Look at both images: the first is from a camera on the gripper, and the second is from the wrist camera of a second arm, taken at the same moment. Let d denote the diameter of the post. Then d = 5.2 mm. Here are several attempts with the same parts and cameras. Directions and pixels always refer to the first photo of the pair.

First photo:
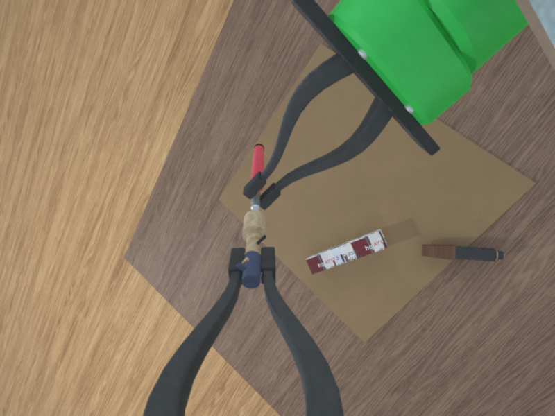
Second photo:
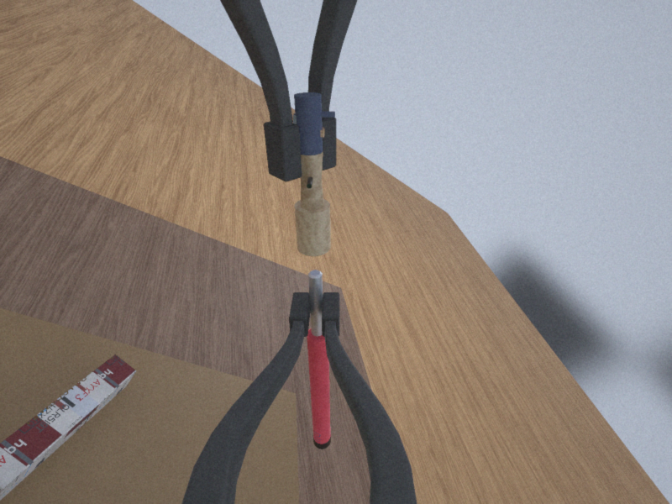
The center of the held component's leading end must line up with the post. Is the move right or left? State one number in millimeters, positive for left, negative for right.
0
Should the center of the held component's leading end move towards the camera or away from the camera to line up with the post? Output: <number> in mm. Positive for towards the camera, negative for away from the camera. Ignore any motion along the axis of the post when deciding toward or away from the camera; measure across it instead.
0

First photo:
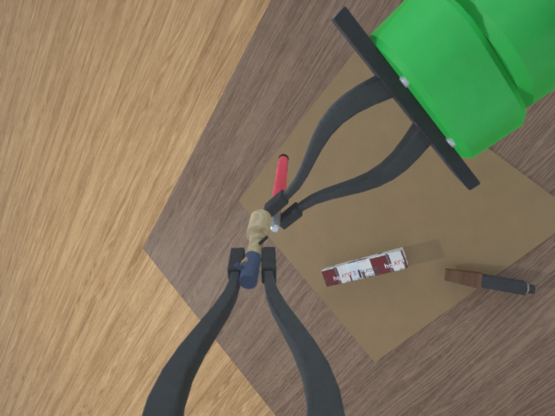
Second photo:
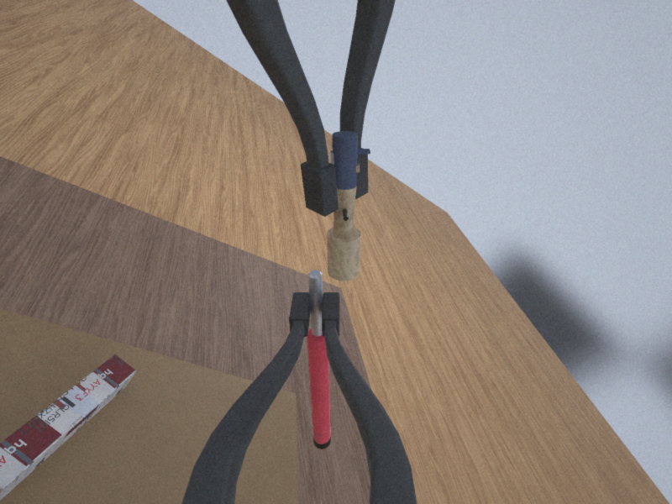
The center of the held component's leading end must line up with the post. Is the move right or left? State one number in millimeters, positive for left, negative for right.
-9
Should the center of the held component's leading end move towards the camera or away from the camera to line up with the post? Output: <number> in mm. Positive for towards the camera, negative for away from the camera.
-6

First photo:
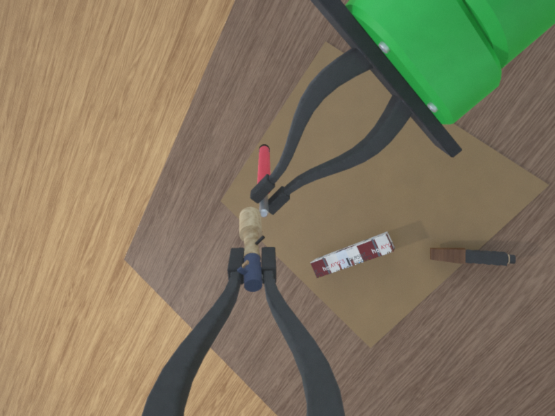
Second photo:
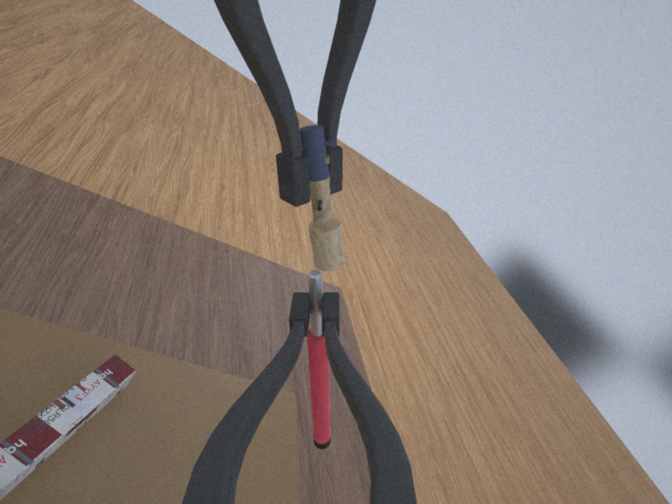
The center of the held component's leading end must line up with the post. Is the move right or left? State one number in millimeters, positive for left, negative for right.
-7
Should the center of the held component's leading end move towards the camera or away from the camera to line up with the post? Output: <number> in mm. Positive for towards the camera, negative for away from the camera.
1

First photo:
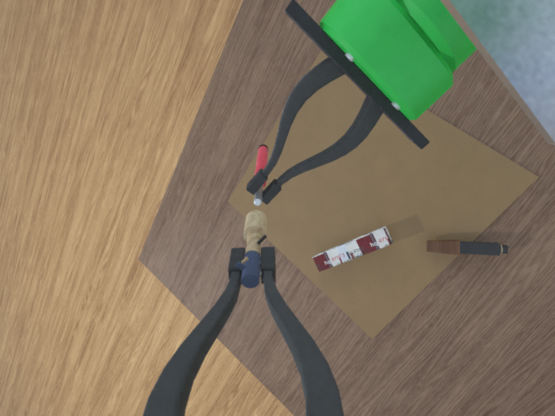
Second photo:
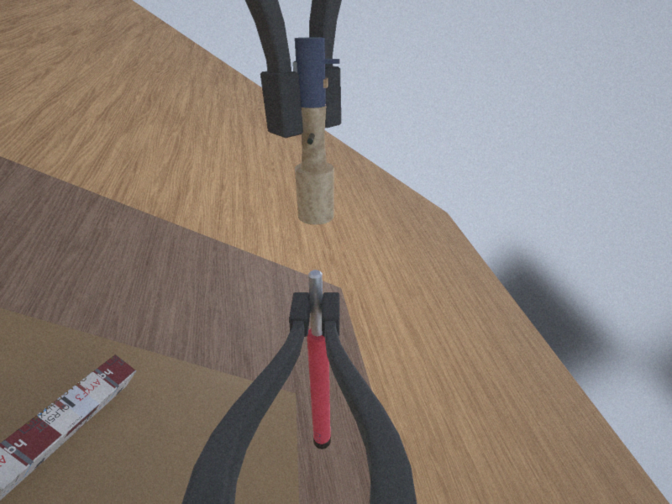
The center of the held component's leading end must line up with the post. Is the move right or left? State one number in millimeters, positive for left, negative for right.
0
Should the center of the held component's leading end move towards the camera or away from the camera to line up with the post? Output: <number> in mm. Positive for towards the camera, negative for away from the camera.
-3
